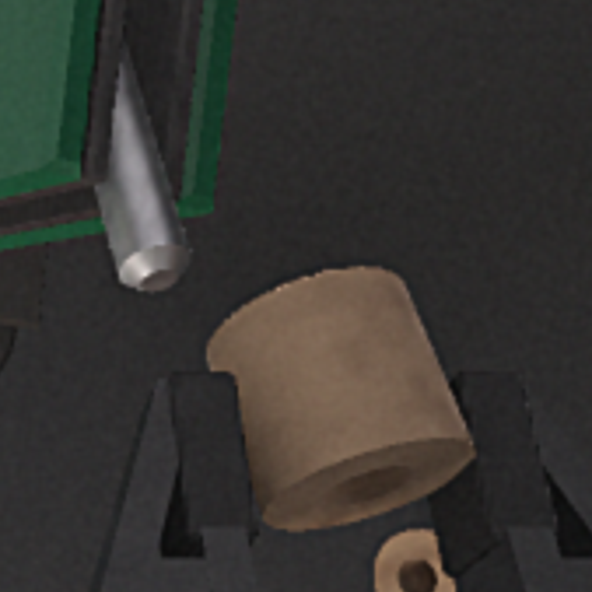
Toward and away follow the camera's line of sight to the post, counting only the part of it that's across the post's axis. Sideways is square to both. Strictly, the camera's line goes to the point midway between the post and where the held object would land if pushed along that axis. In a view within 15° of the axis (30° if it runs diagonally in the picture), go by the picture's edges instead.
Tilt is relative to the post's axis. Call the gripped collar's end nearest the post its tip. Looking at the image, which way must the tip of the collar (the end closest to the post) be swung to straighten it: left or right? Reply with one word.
right
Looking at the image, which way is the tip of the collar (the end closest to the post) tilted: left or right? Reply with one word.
left
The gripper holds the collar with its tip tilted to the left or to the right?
The tip is tilted to the left.
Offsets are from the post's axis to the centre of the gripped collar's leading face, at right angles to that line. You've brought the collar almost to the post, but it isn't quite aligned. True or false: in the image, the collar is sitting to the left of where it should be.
False
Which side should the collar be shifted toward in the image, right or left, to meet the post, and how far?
Left, 10 mm
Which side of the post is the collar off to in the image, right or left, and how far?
Right, 10 mm
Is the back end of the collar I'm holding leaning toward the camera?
No.
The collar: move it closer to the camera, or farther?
Farther
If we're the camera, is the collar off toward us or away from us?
toward us
